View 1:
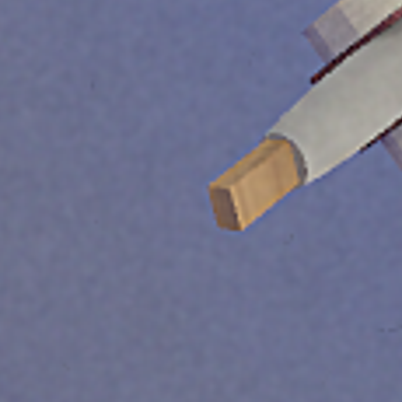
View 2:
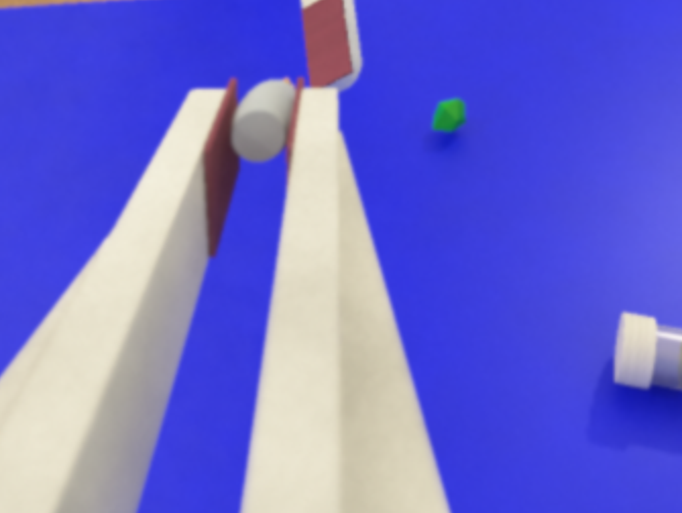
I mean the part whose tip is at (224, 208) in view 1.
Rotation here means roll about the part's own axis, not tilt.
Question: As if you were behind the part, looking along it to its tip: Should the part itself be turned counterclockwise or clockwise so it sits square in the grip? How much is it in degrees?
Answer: 31 deg clockwise
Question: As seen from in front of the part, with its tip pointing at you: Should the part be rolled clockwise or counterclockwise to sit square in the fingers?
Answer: counterclockwise
